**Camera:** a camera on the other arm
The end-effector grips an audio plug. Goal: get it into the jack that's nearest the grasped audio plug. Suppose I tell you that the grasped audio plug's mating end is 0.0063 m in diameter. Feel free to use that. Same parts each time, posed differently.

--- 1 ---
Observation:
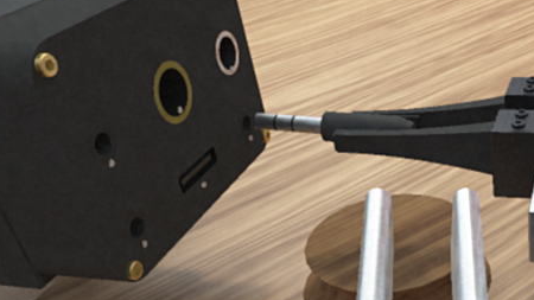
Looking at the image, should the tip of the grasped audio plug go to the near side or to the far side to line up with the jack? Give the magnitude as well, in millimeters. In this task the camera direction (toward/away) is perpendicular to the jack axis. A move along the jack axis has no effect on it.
0.0 mm
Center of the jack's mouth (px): (246, 123)
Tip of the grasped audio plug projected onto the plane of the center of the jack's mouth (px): (246, 120)
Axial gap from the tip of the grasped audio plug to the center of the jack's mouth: 4.2 mm

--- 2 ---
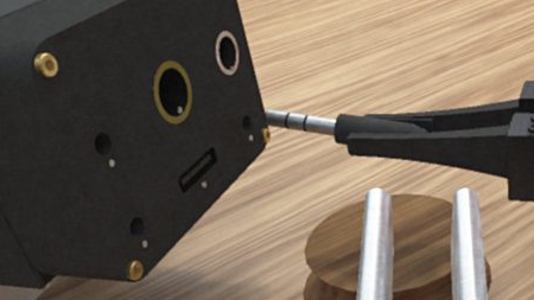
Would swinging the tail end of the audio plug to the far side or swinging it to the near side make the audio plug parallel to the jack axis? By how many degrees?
Near side, 3°
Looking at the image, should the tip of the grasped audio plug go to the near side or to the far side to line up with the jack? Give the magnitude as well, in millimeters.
Far side, 1.1 mm
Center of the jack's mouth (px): (246, 123)
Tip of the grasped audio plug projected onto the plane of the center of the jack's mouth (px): (245, 117)
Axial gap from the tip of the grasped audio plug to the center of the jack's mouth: 9.6 mm

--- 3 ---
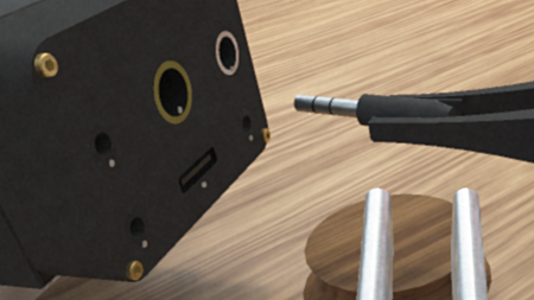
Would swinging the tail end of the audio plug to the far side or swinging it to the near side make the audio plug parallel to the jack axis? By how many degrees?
Far side, 11°
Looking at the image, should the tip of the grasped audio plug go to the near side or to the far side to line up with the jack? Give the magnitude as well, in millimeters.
Far side, 2.2 mm
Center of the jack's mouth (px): (246, 123)
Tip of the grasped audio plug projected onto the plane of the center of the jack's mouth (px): (243, 102)
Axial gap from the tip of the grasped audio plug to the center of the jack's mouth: 23.0 mm

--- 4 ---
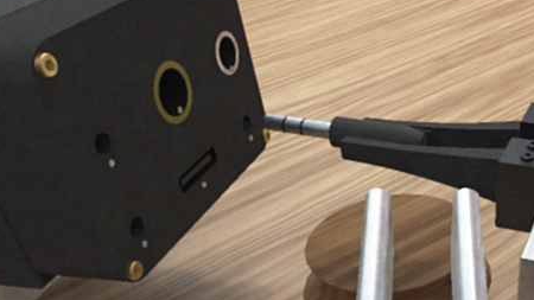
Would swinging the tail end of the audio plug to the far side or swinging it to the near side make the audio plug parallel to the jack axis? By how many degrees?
Far side, 4°
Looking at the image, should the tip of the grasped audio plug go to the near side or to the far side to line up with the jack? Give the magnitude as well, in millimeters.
Far side, 4.2 mm
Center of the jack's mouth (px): (246, 123)
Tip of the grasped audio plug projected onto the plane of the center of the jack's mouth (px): (241, 121)
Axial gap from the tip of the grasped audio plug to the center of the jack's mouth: 10.7 mm

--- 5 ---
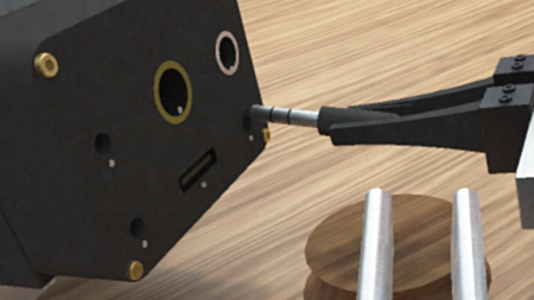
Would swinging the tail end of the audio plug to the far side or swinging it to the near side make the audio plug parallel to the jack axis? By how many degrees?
Near side, 2°
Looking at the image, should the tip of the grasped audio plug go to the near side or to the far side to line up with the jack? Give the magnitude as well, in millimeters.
Near side, 2.7 mm
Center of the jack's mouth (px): (246, 123)
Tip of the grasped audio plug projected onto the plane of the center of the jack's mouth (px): (249, 112)
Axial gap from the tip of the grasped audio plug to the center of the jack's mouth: 1.0 mm

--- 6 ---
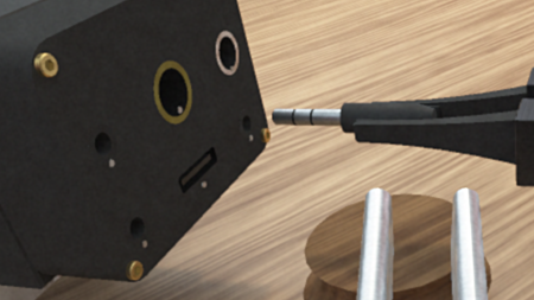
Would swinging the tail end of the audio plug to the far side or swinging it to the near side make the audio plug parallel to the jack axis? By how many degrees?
0°
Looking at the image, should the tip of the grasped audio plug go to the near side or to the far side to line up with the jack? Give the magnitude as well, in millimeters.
Near side, 1.4 mm
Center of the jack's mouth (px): (246, 123)
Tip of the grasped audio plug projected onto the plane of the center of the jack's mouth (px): (248, 116)
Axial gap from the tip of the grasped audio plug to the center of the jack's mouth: 11.4 mm

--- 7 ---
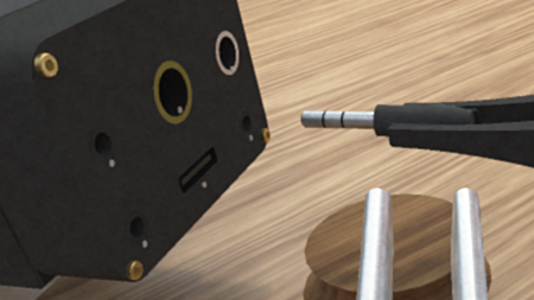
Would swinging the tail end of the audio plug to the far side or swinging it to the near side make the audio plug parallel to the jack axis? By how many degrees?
0°
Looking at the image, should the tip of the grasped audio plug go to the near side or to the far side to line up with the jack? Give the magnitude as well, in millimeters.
Far side, 5.0 mm
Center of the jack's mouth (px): (246, 123)
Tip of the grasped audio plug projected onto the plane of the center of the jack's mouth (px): (239, 118)
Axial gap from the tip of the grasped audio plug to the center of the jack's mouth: 26.8 mm

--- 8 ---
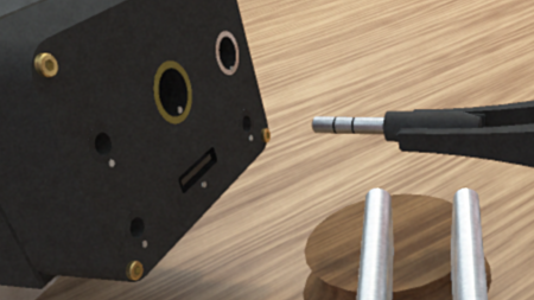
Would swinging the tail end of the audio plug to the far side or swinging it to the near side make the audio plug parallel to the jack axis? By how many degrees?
0°
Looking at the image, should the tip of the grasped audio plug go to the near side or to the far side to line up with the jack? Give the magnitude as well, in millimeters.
0.0 mm
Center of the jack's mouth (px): (246, 123)
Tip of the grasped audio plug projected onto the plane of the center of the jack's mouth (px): (246, 123)
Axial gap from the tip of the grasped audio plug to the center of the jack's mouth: 28.9 mm
